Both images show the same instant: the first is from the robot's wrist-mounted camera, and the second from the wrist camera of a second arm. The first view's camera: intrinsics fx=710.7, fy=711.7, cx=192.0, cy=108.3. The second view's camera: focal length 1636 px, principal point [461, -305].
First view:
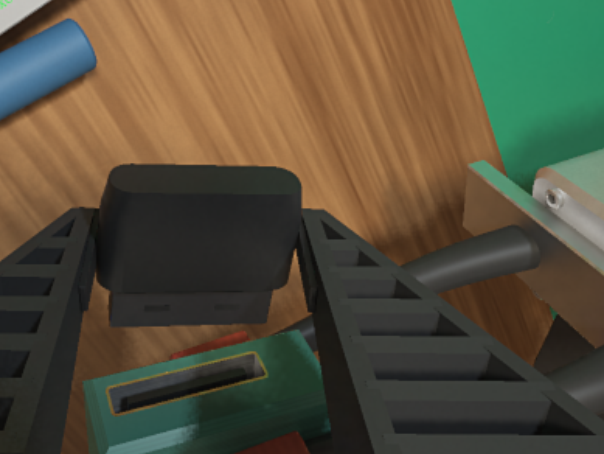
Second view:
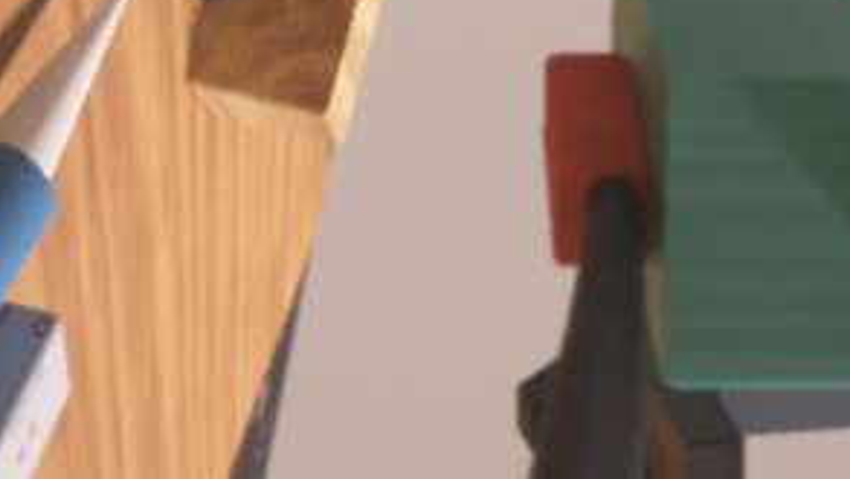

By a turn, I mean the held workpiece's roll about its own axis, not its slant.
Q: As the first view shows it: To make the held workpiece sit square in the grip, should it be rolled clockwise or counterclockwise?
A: Clockwise

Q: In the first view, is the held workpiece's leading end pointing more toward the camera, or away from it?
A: Away
